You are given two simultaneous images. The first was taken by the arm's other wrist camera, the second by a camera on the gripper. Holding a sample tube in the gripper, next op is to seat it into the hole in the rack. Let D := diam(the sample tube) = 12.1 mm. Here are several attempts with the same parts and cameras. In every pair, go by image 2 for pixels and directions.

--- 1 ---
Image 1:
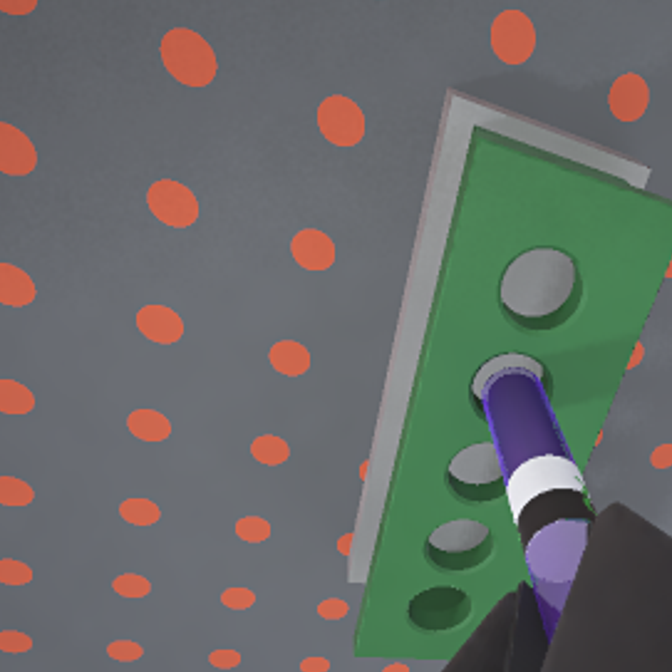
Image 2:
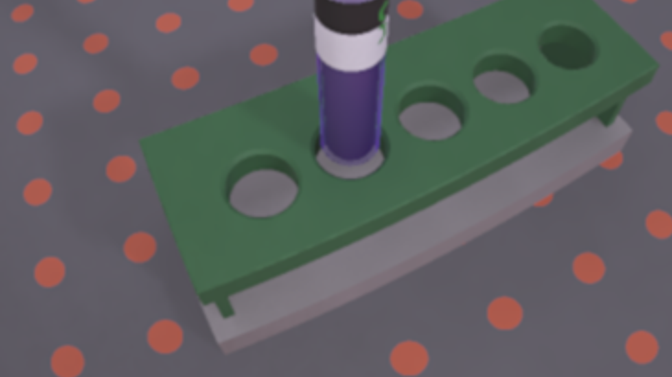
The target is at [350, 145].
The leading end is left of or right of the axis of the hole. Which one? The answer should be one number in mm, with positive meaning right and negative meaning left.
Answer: 0.0
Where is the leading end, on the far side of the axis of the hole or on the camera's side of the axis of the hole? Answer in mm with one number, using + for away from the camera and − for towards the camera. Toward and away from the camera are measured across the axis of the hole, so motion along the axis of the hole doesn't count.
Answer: 0.0
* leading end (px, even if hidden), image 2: [350, 144]
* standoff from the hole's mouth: 0.7 mm

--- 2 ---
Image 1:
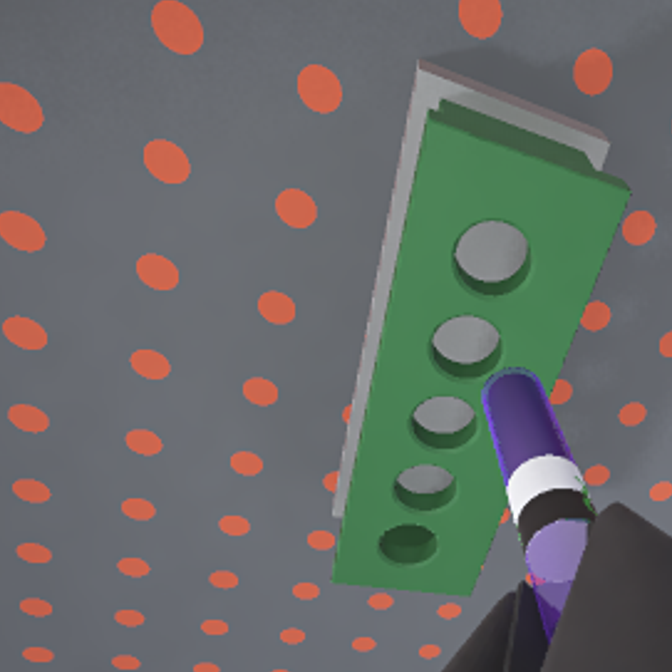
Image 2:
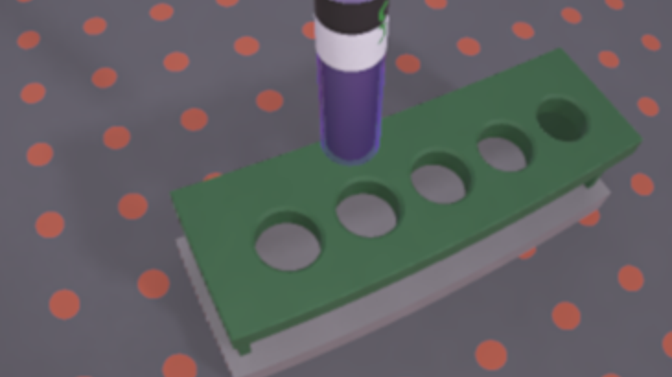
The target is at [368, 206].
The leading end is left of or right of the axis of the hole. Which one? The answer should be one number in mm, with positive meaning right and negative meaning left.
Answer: -7.0
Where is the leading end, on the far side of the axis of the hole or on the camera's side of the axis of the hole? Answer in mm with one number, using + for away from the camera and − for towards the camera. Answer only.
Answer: 2.8
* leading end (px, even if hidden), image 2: [350, 144]
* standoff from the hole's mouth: 19.6 mm

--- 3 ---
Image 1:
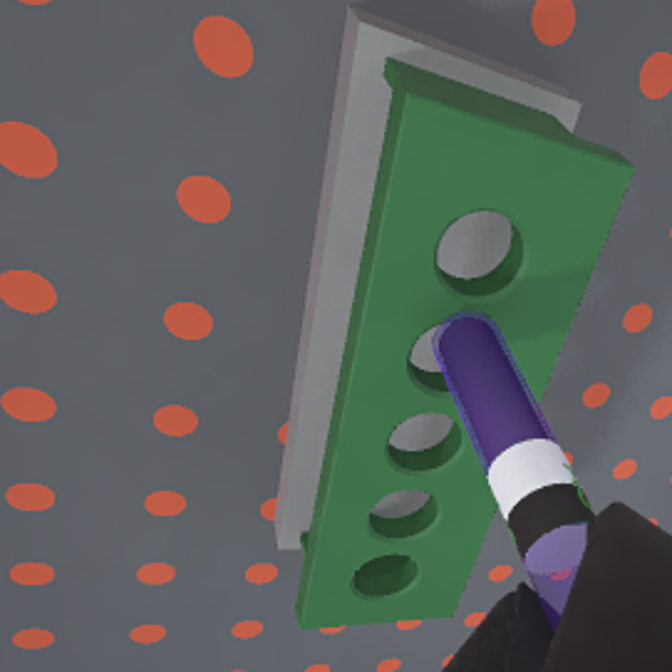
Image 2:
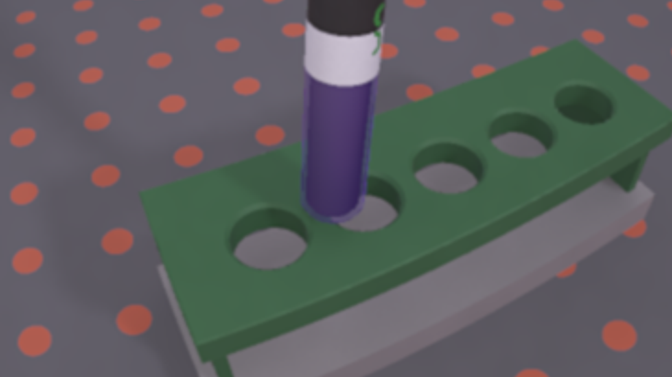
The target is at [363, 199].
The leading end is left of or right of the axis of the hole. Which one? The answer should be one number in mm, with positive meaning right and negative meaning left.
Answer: -6.1
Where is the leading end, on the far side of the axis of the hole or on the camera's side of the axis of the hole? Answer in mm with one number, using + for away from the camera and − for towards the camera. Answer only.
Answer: -3.8
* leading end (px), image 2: [332, 203]
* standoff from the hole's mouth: 3.3 mm

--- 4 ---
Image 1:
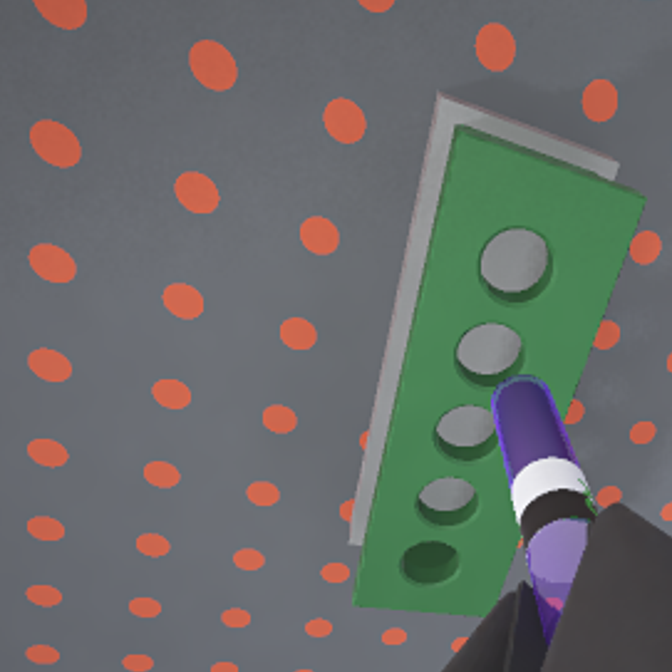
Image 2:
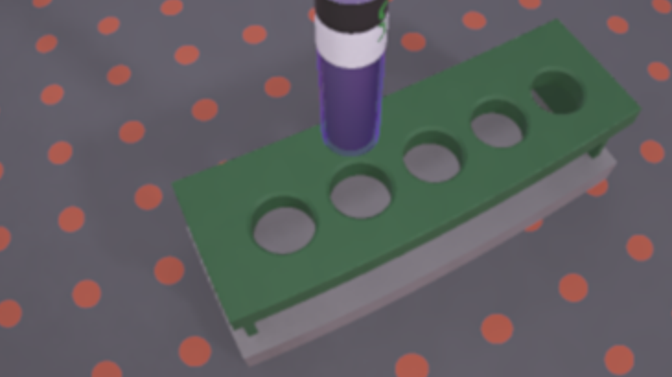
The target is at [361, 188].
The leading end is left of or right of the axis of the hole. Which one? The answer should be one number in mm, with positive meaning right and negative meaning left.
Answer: -2.7
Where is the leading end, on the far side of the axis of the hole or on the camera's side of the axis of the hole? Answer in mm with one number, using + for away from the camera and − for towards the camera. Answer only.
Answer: 1.7
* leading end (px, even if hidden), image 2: [350, 134]
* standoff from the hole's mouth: 21.4 mm

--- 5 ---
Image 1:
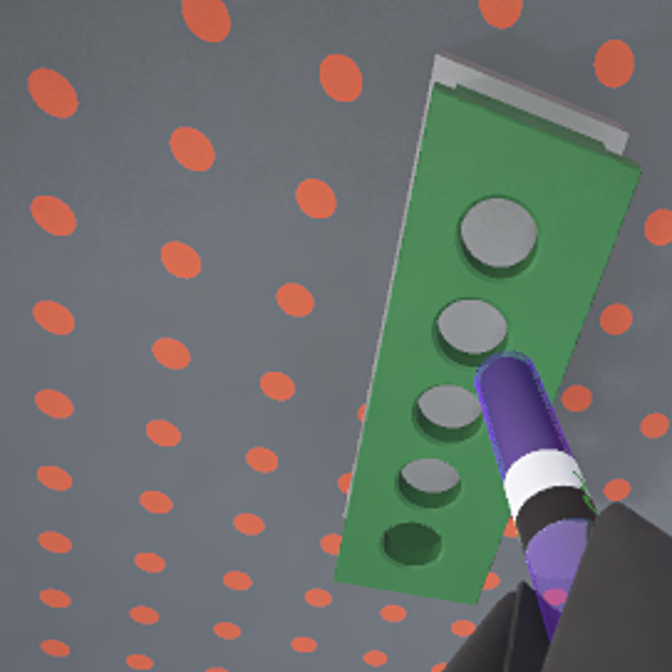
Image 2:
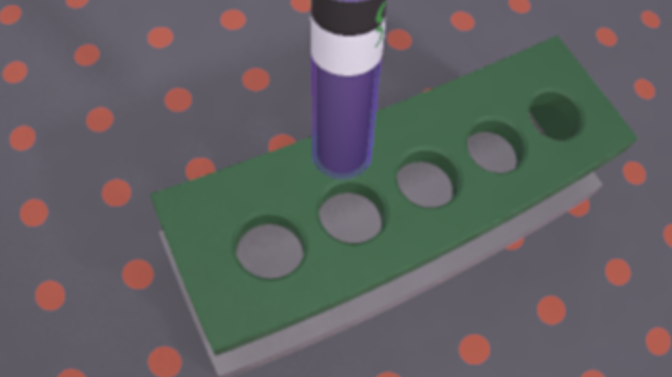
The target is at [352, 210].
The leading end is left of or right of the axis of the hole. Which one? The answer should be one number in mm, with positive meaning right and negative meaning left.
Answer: -5.4
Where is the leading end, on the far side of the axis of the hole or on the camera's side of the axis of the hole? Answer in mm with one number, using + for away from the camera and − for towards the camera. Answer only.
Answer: 3.7
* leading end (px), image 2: [341, 157]
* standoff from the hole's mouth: 17.2 mm

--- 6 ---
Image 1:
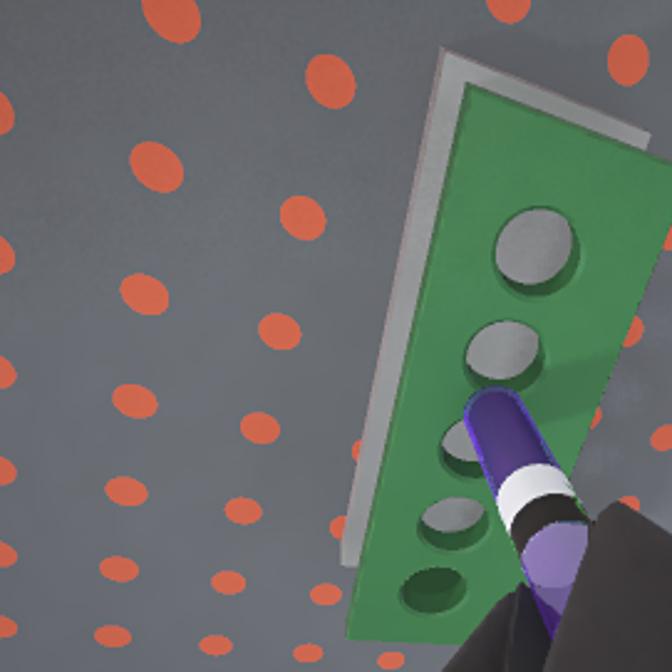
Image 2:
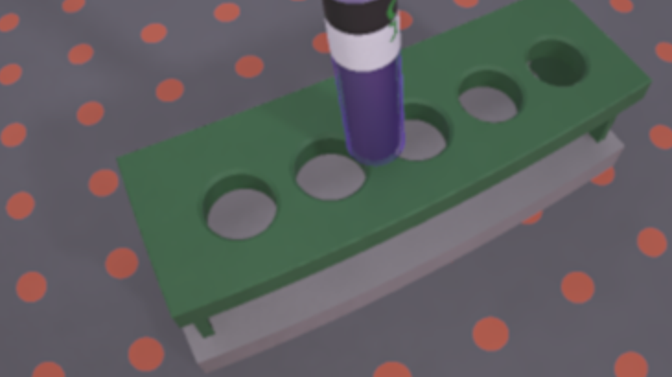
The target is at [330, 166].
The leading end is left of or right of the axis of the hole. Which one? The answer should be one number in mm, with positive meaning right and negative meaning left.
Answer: 9.4
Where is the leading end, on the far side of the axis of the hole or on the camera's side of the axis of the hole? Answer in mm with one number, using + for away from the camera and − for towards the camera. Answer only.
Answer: 5.2
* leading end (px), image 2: [376, 144]
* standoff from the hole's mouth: 0.7 mm
